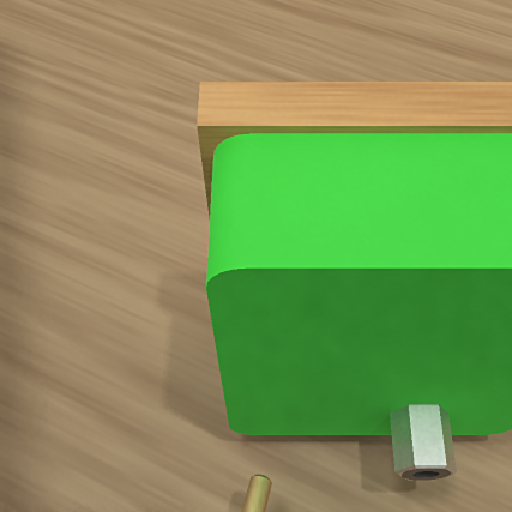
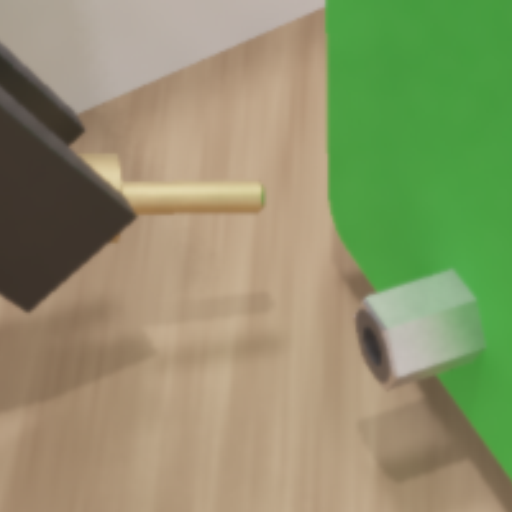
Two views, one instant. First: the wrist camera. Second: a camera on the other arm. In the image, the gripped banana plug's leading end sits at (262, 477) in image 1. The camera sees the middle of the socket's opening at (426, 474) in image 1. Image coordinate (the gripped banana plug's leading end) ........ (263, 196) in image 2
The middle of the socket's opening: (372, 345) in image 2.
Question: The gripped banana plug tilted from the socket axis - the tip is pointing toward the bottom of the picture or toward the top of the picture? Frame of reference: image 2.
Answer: down
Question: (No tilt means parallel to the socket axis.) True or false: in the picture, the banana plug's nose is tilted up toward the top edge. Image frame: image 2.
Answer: False
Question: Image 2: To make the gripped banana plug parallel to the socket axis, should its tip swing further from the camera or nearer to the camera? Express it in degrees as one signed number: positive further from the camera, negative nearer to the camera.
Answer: 4
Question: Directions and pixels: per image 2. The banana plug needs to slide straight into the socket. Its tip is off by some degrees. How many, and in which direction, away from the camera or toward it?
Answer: 4 degrees, toward the camera.
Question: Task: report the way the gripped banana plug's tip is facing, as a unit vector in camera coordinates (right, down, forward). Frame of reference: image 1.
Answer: [0.24, -0.72, 0.65]
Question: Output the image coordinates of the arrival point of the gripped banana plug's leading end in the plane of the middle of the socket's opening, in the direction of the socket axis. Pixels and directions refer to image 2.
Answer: (267, 195)
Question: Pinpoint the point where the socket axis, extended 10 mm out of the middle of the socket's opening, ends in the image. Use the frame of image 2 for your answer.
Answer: (290, 373)
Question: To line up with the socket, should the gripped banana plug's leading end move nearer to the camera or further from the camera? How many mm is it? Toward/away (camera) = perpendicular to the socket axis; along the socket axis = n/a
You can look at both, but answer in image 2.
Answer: 21.4 mm nearer
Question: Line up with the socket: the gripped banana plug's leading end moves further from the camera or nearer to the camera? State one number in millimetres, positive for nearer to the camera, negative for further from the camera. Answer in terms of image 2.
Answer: 21.4
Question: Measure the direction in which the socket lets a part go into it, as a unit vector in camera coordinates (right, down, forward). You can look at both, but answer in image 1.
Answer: [0.00, -0.84, 0.54]
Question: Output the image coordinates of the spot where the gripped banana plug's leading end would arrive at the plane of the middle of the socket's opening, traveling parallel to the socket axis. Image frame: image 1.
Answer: (262, 474)
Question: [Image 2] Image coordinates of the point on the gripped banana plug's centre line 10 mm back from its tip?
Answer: (182, 197)
